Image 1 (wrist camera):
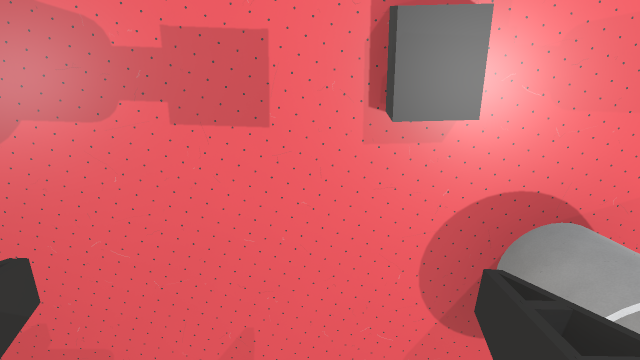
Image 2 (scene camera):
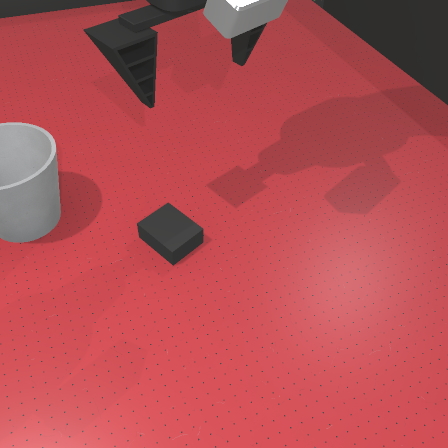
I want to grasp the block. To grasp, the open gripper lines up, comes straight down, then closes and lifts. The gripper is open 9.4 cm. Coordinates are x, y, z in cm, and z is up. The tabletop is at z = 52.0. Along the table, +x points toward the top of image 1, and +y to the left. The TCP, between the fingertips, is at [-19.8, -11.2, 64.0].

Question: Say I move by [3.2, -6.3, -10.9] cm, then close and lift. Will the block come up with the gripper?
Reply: Yes
